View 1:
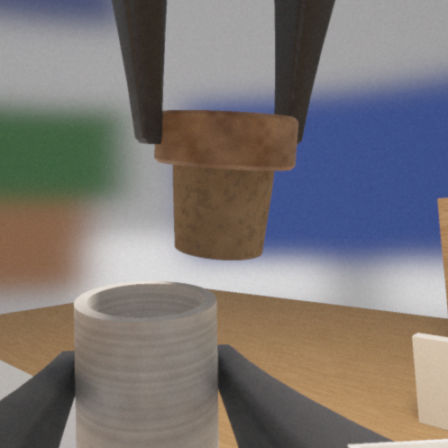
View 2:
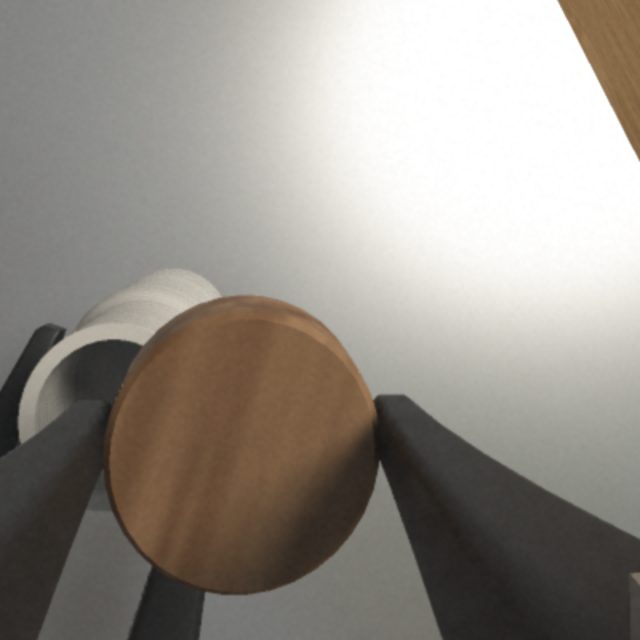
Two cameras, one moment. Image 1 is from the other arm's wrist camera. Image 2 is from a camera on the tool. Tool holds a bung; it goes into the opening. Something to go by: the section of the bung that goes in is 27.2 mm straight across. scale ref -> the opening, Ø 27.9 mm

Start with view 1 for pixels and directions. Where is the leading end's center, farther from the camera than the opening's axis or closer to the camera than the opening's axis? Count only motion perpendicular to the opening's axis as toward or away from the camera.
farther
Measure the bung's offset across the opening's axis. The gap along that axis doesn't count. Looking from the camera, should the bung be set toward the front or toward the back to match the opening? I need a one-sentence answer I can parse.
It should be set toward the front.
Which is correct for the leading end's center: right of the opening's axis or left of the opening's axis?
right
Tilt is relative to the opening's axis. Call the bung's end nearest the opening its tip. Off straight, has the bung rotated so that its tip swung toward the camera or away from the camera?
Away from the camera
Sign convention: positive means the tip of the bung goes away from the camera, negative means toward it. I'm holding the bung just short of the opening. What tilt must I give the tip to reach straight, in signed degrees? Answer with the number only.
-4
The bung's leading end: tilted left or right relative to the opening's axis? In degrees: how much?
4° left
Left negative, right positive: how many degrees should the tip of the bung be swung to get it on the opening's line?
4°
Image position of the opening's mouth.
[145, 298]
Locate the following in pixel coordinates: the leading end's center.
[218, 248]
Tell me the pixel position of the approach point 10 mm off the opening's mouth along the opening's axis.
[145, 256]
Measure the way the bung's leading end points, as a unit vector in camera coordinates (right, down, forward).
[-0.05, 1.00, 0.07]
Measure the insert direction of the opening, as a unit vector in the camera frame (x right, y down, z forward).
[0.02, 1.00, 0.00]
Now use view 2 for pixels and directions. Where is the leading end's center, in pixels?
[237, 375]
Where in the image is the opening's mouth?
[110, 415]
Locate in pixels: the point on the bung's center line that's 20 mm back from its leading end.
[241, 412]
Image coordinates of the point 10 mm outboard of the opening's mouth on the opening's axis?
[100, 429]
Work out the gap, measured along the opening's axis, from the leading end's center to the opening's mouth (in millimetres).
8.7
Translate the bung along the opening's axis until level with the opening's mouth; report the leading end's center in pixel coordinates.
[238, 366]
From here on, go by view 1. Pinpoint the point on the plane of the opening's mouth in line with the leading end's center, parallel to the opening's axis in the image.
[218, 279]
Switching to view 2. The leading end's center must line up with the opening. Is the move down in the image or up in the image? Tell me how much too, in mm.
8.5 mm down
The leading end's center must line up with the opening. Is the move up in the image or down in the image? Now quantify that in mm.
8.5 mm down
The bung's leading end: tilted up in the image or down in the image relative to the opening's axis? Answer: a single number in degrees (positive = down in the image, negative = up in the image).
-5
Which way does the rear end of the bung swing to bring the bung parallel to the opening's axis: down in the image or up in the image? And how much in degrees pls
5° up
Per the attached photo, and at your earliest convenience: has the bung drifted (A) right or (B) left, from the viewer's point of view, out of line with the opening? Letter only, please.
A
